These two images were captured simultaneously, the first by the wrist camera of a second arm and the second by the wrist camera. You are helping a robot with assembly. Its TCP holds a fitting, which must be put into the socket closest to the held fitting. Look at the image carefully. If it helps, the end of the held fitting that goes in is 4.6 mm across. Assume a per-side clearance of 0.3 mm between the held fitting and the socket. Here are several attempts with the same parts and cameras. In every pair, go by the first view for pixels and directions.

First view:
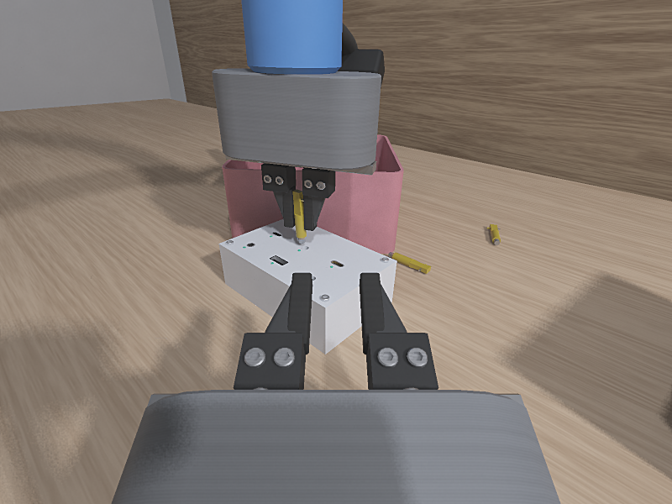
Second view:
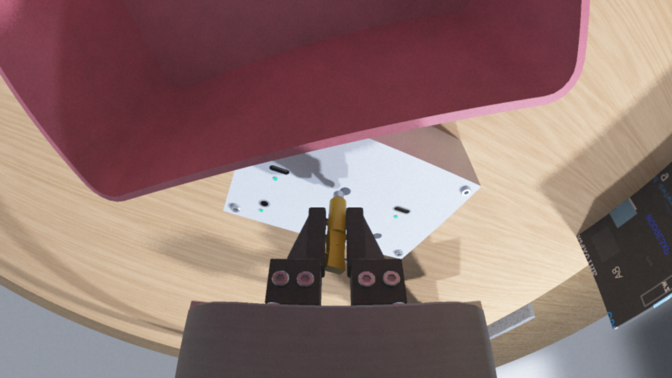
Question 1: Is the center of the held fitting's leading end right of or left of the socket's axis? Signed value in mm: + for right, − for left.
-2.0
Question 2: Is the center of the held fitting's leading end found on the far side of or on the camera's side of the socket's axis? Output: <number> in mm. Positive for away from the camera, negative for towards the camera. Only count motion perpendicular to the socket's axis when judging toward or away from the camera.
2.8
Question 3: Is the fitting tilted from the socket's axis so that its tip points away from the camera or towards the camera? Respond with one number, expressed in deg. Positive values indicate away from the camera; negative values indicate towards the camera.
-1
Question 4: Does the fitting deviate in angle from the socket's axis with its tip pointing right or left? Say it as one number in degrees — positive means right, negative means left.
2
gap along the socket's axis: 3.2 mm

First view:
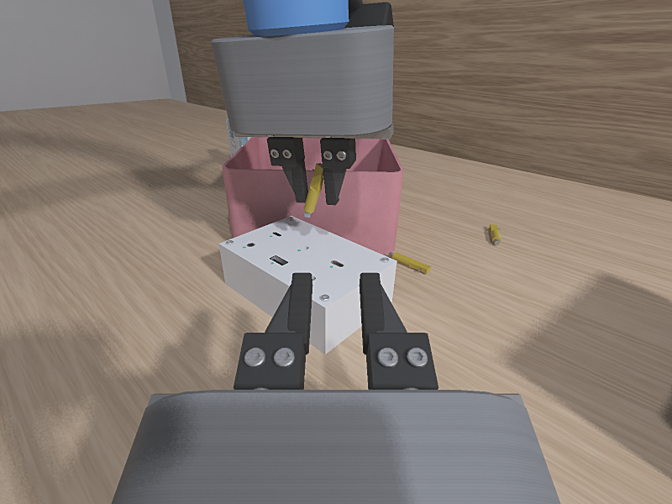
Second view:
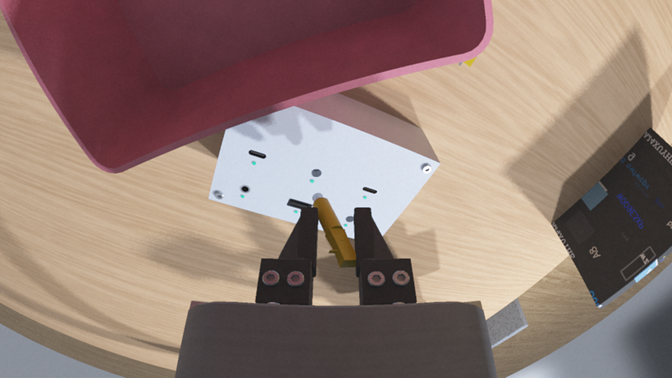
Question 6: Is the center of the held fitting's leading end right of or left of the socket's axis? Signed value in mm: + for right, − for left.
1.9
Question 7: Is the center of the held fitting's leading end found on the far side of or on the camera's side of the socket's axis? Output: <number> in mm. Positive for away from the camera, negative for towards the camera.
4.3
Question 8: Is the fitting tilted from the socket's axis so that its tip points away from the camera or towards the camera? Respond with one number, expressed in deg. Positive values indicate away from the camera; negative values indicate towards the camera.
7
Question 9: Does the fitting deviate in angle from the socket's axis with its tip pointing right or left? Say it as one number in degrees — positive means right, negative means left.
-16
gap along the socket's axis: 22.3 mm

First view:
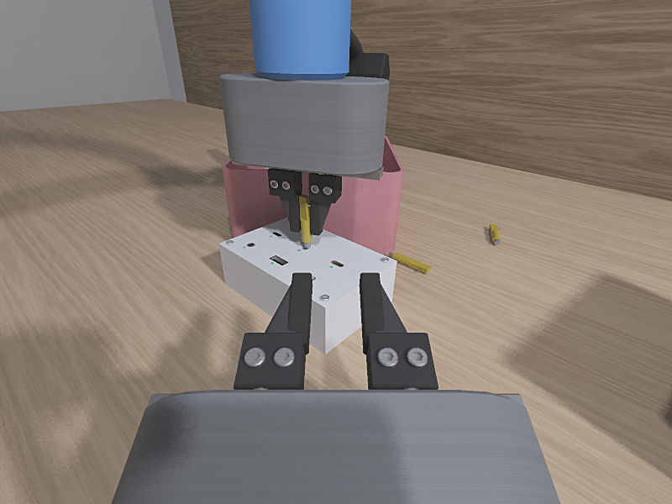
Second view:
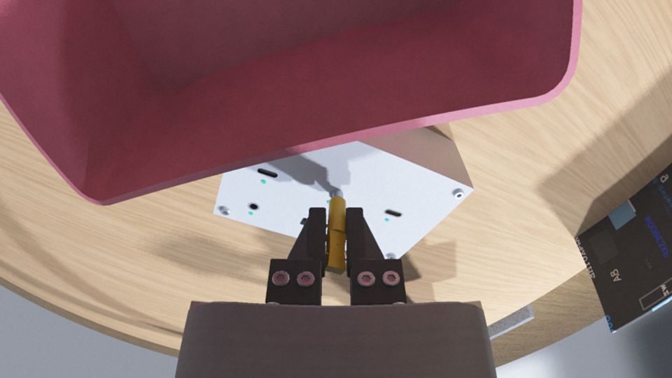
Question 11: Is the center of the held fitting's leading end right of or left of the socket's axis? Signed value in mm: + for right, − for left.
1.8
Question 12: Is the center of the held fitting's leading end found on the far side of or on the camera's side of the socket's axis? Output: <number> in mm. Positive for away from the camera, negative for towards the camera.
0.5
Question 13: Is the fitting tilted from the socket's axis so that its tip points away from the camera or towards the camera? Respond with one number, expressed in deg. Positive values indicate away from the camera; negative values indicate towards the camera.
-1
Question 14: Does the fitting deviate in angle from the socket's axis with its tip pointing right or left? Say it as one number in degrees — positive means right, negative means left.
2
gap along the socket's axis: 0.7 mm

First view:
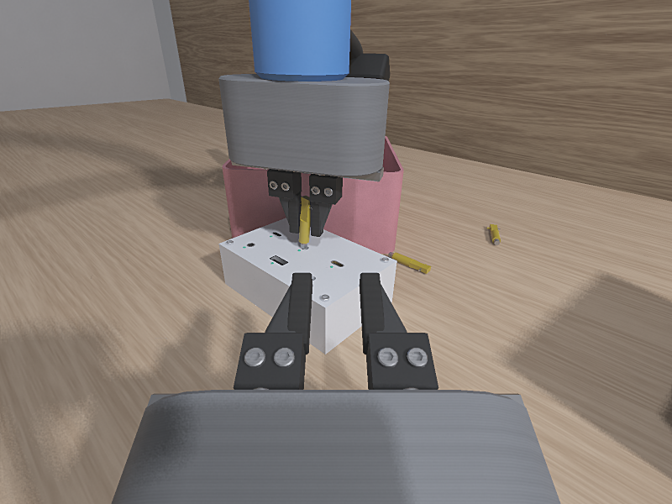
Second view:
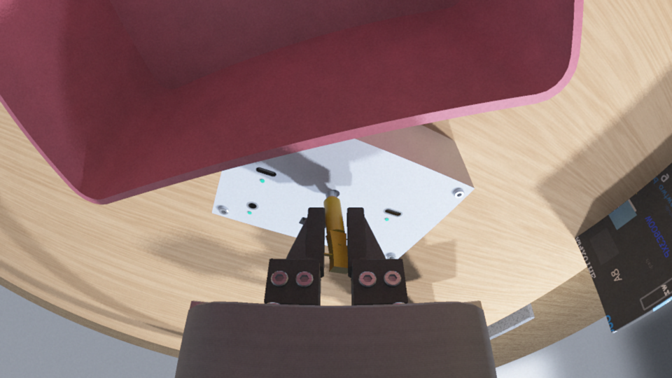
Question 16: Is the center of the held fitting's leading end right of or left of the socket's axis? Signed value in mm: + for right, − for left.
-1.0
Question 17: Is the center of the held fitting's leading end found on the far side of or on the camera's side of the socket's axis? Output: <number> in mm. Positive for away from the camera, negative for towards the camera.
0.7
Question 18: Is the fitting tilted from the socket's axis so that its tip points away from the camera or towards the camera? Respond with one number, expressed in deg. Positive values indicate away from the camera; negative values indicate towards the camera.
3
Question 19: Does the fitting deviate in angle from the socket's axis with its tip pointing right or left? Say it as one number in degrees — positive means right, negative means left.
-5
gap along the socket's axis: 0.4 mm

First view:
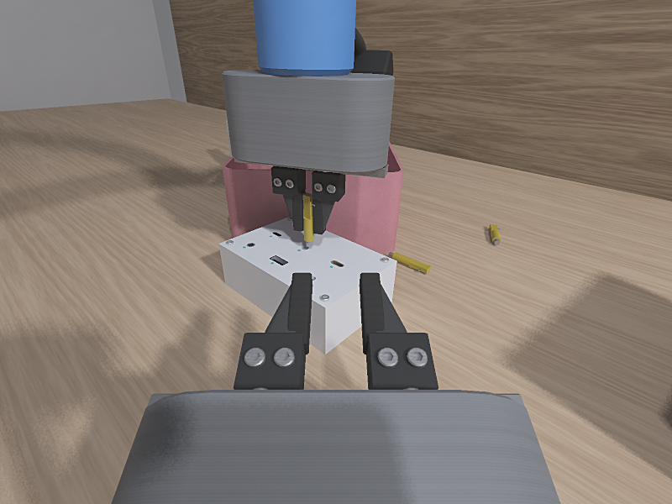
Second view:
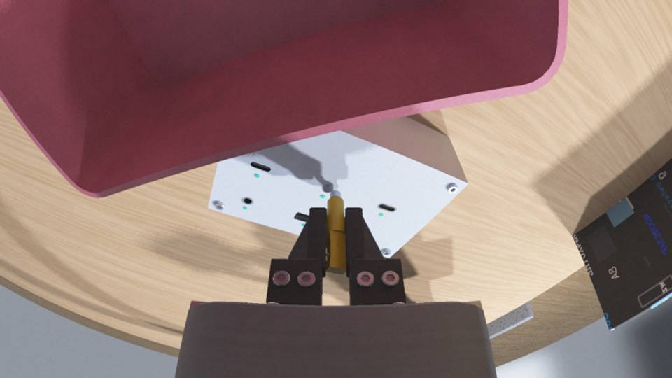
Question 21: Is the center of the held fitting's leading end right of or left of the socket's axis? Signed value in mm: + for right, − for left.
3.1
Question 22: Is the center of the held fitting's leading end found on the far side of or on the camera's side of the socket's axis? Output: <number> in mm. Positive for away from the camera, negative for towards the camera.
-1.5
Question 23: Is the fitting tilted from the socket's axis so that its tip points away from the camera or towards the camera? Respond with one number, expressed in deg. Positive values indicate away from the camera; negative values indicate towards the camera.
1
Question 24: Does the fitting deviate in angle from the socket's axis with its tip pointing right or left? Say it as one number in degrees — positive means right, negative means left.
0
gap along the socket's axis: 2.7 mm
